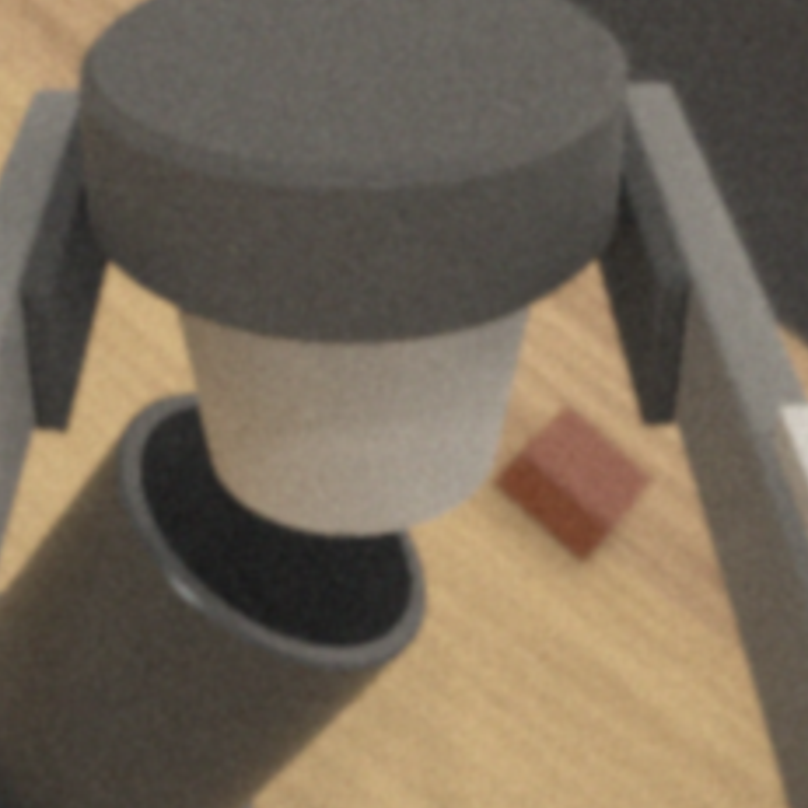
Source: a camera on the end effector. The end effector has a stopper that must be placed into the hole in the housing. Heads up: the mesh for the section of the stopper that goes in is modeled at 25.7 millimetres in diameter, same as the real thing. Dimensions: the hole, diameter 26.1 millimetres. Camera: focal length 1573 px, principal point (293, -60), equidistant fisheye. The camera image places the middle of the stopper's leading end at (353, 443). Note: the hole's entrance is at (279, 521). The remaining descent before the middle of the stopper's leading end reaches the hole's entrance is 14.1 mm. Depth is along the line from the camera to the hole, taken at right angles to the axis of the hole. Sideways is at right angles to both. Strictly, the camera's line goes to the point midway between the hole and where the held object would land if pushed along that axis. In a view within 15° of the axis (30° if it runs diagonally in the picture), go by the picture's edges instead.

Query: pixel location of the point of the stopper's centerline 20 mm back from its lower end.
(353, 211)
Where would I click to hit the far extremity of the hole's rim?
(334, 456)
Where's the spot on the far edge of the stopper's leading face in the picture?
(398, 368)
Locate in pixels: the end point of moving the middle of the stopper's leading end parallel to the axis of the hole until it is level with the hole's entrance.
(257, 557)
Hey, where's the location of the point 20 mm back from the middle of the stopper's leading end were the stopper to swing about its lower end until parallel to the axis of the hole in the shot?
(509, 252)
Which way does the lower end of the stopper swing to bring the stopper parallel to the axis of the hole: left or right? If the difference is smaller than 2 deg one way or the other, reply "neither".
Left
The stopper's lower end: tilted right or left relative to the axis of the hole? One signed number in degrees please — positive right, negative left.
30
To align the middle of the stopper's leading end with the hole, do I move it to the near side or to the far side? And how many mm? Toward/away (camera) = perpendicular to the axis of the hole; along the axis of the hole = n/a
5.8 mm to the far side
